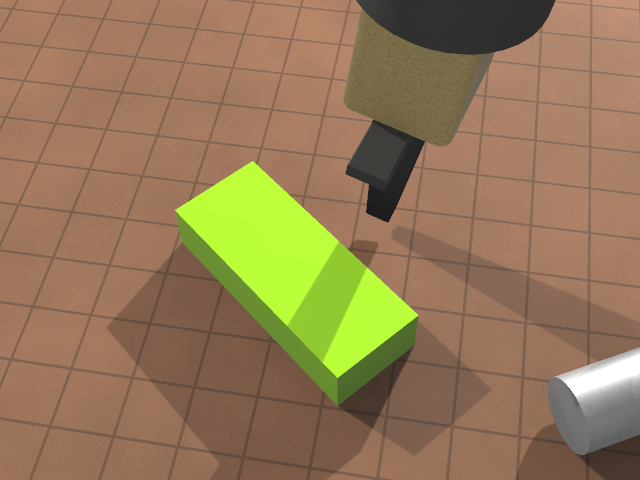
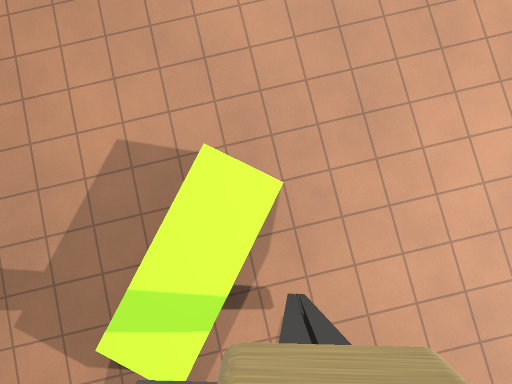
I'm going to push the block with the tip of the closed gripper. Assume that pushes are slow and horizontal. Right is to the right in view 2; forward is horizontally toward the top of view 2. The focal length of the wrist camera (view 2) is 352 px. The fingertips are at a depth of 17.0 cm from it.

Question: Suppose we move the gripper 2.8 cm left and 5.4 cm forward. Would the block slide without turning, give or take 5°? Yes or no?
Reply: No

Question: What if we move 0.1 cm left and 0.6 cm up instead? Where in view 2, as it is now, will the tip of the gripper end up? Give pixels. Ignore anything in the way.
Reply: [295, 306]

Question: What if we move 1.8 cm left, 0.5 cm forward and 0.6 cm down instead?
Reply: [258, 292]
